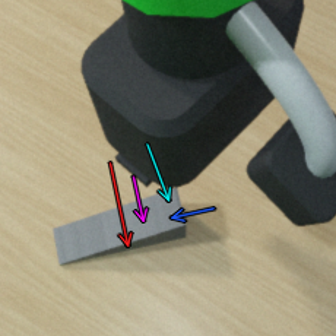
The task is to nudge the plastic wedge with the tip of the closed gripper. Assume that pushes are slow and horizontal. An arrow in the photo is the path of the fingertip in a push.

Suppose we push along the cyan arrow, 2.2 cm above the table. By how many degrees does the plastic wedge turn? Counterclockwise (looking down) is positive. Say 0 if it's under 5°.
-16
